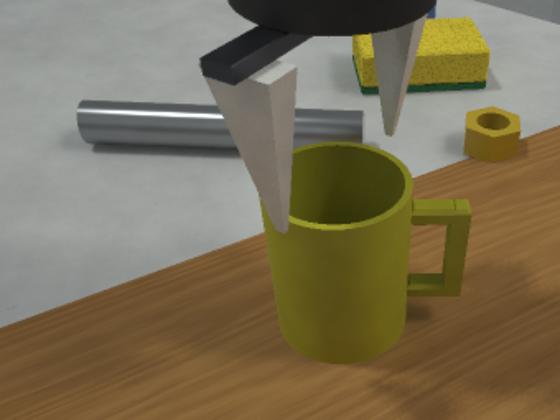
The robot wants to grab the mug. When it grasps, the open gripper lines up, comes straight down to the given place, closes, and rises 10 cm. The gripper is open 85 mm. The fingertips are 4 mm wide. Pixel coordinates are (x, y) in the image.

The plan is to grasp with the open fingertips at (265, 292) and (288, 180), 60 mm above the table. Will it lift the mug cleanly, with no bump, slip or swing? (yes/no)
no
